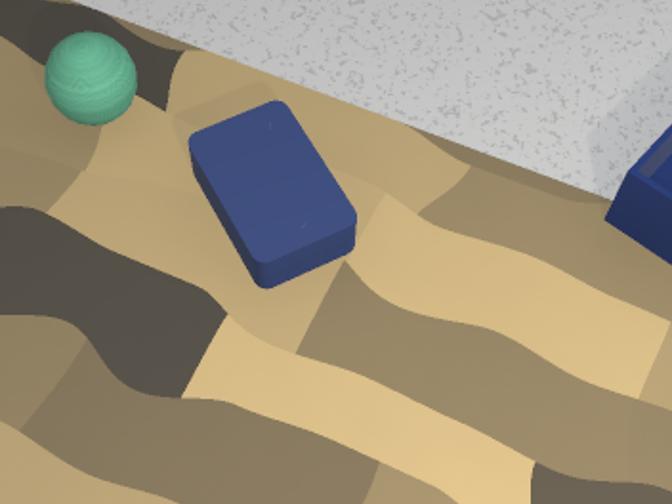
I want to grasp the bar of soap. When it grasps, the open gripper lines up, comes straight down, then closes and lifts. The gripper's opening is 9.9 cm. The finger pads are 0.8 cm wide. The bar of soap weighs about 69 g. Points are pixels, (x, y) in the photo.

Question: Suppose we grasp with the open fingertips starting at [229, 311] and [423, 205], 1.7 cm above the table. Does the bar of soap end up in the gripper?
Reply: No.
